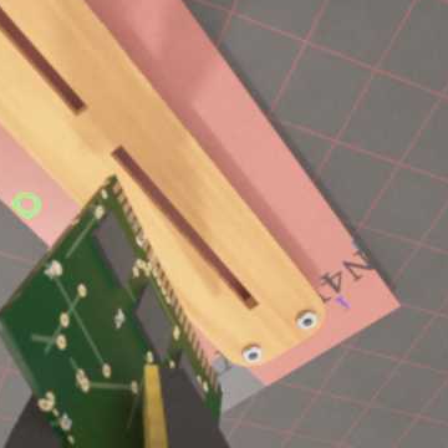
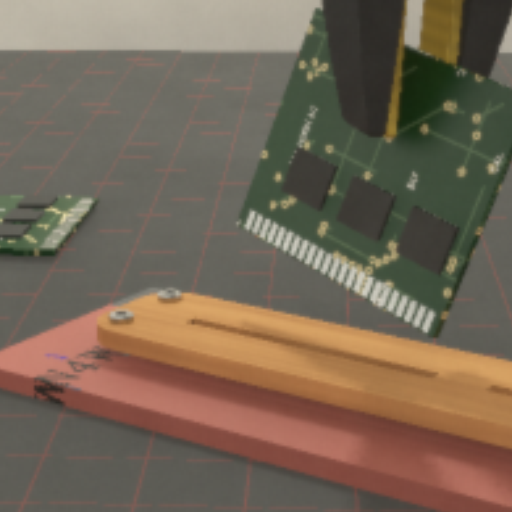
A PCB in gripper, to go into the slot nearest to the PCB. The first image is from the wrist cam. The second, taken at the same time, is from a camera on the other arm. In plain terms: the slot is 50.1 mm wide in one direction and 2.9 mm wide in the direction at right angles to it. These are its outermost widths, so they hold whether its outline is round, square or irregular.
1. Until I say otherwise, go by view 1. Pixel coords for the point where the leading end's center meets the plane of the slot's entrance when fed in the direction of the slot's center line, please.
(160, 255)

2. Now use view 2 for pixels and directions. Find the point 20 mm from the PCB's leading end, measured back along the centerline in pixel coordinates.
(372, 172)

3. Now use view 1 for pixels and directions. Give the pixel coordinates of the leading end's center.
(168, 286)

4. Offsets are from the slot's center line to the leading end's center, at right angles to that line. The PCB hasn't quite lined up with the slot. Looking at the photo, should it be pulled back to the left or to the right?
It should be pulled back to the right.

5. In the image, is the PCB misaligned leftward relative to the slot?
Yes

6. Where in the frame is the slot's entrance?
(190, 234)

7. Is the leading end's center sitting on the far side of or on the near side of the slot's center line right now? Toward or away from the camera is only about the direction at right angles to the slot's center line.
Far side

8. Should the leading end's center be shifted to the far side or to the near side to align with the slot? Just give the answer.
Near side

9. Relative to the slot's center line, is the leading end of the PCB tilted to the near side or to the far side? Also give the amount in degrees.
9° to the far side

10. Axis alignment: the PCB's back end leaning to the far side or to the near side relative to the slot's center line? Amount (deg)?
9° to the near side

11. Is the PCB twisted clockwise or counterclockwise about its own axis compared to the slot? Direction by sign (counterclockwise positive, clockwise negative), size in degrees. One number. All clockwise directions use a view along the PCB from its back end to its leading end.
-11

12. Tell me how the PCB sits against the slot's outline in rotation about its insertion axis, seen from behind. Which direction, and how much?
Clockwise, 11 degrees

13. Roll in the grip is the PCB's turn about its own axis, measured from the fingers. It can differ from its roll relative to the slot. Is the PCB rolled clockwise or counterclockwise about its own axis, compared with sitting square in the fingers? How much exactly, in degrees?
26° counterclockwise

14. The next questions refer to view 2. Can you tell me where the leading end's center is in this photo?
(331, 278)

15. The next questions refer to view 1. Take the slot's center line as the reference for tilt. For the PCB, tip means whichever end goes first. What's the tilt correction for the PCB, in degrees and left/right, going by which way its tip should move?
18° left

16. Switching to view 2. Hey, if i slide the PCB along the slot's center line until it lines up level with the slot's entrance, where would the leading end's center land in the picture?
(330, 334)

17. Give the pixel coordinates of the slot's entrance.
(306, 346)

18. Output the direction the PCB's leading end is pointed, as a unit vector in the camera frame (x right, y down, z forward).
[-0.34, 0.90, 0.26]

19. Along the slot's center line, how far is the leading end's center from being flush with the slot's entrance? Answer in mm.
10.3 mm

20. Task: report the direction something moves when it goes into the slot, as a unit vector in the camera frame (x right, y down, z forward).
[0.00, 0.94, 0.34]

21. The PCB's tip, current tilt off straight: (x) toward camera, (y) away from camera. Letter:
x

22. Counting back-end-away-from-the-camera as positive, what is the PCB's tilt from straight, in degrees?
5 degrees
